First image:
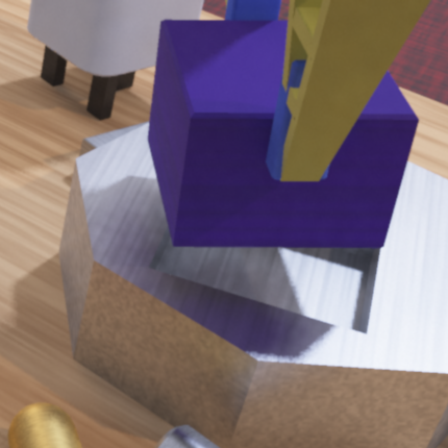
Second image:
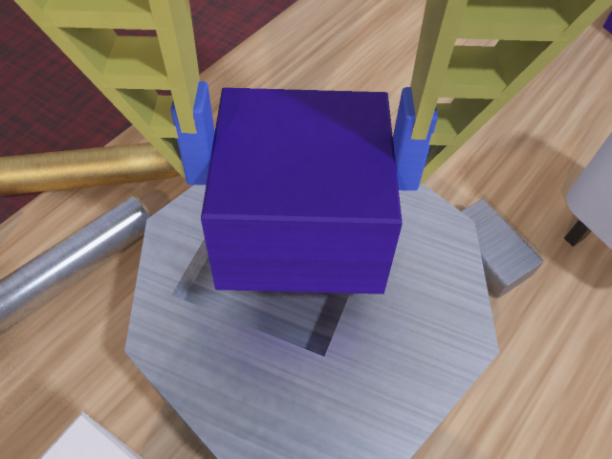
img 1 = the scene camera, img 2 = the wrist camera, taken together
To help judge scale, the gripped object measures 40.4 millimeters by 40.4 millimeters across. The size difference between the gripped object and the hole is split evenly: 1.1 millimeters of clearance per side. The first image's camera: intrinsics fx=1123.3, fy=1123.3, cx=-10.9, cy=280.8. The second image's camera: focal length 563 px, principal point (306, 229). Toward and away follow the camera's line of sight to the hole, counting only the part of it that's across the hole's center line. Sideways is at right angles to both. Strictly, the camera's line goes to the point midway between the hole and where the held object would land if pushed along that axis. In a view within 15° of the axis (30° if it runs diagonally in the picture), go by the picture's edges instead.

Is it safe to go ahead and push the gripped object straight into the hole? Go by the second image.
No. Tilt the gripped object's rear end 6° to the near side, pivoting on its bottom. Roll it 21° clockwise, as seen from its rear end. Move the gripped object 5.9 mm left and 4.2 mm to the near side. Then push it straight in.
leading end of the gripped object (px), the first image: (256, 192)
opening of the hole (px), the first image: (272, 243)
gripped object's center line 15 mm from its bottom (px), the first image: (268, 128)
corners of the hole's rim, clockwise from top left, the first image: (194, 168), (385, 222), (367, 334), (148, 267)
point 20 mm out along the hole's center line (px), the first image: (299, 160)
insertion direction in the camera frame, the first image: [-0.11, 0.79, 0.60]
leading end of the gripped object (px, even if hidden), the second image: (301, 226)
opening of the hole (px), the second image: (279, 256)
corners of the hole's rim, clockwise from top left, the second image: (242, 173), (379, 221), (324, 356), (171, 295)
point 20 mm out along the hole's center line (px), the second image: (278, 216)
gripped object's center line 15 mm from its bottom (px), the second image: (302, 188)
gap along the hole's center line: 8.5 mm
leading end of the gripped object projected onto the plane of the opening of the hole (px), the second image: (301, 242)
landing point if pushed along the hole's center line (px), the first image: (246, 226)
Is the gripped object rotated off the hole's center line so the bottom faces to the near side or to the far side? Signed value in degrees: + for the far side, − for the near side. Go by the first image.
2
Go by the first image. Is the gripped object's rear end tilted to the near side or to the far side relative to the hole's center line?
near side
